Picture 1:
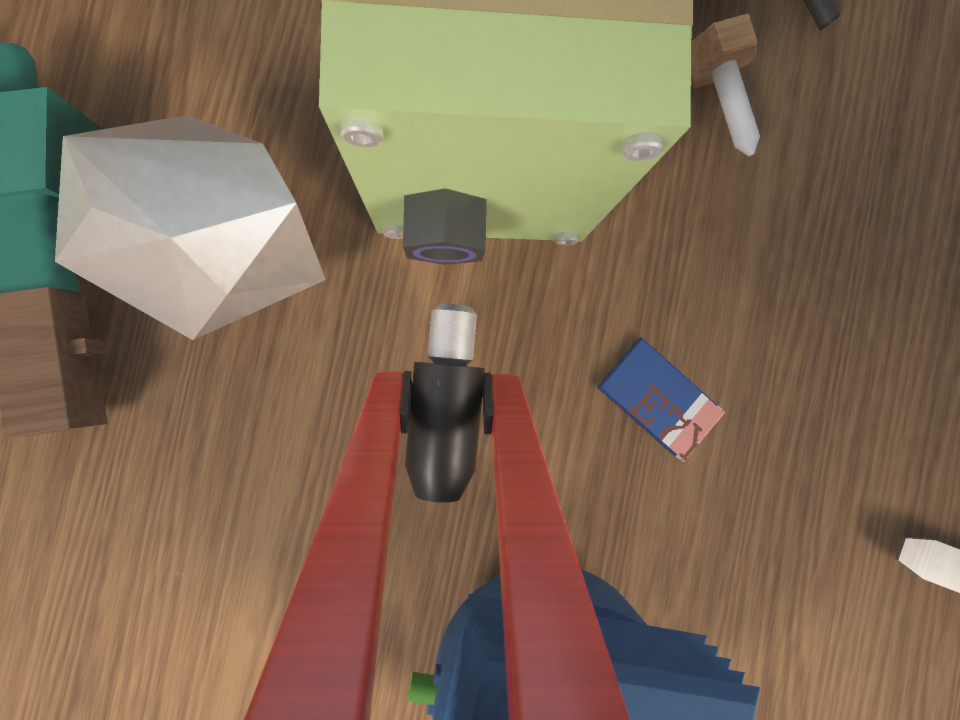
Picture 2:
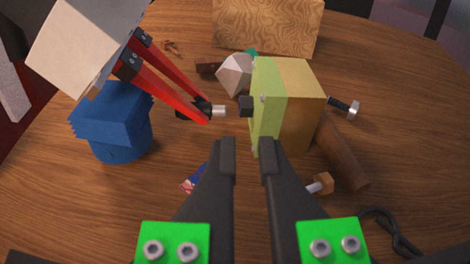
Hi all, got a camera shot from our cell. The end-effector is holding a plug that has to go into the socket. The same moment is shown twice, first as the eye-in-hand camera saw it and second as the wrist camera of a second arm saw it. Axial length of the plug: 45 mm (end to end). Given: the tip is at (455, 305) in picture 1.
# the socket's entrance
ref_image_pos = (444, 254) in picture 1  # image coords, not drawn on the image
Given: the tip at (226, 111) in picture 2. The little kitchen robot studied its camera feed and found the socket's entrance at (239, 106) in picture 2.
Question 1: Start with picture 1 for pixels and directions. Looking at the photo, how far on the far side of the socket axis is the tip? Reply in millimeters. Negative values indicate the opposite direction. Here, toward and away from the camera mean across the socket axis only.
3.4

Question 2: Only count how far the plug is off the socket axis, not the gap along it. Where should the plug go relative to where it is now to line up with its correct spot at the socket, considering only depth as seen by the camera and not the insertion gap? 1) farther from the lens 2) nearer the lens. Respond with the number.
2

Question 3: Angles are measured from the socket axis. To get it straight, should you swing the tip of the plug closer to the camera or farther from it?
farther

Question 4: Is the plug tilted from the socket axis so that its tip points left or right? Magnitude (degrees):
right, 4°
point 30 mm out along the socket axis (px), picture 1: (441, 384)
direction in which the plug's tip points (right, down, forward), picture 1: [0.09, -1.00, -0.02]
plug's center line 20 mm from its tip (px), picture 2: (204, 111)
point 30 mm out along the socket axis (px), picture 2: (205, 106)
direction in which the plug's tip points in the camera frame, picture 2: [1.00, 0.01, 0.00]
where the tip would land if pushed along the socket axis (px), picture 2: (239, 111)
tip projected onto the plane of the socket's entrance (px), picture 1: (456, 258)

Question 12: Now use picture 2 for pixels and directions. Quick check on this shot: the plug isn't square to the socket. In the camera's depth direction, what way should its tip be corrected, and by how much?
Away from the camera, 5°

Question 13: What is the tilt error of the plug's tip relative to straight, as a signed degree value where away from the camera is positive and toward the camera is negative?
-5°
